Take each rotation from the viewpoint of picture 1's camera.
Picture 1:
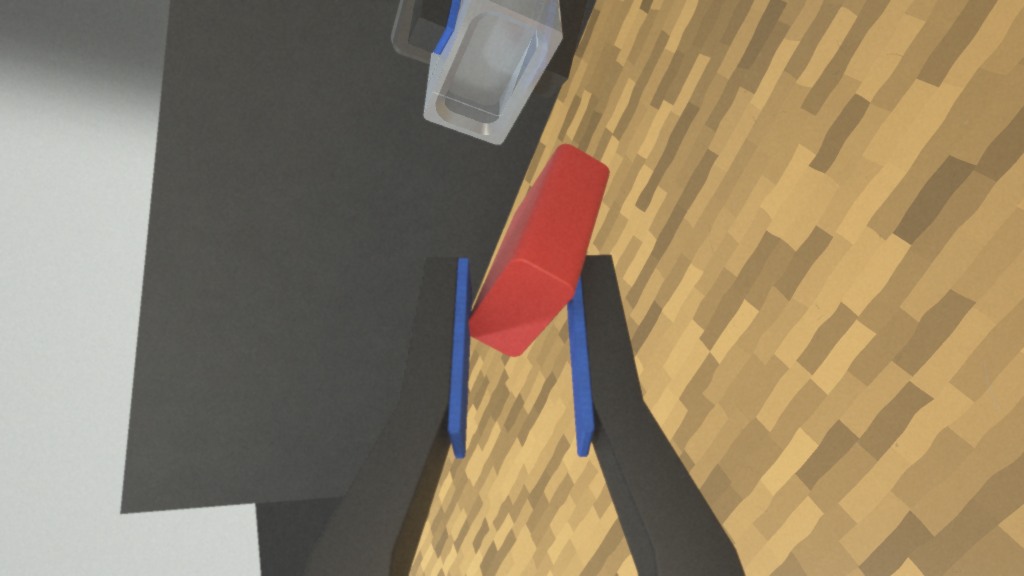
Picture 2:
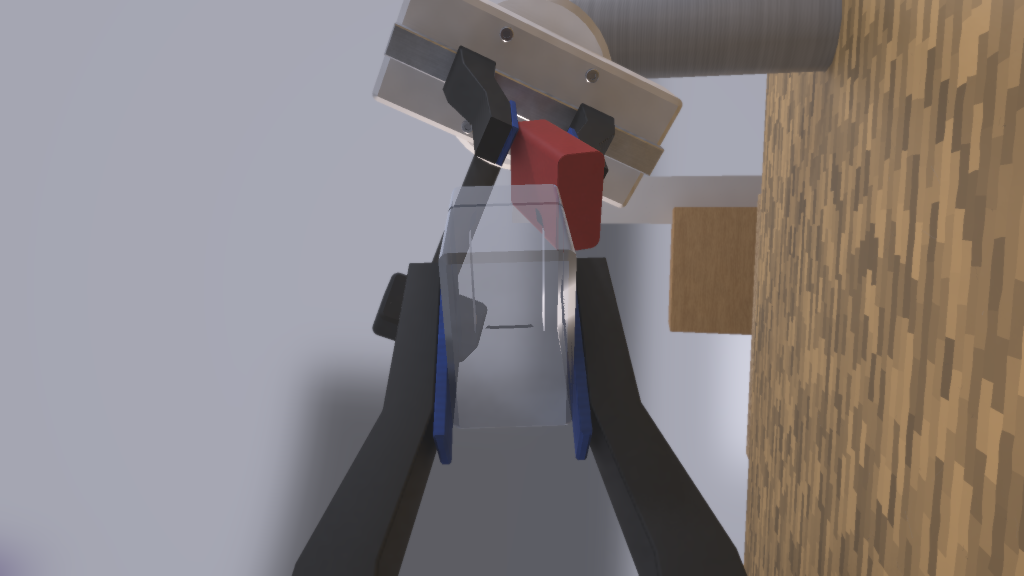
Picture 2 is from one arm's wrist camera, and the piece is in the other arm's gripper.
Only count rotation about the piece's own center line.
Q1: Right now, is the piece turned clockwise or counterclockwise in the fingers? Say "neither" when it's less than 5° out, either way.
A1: clockwise
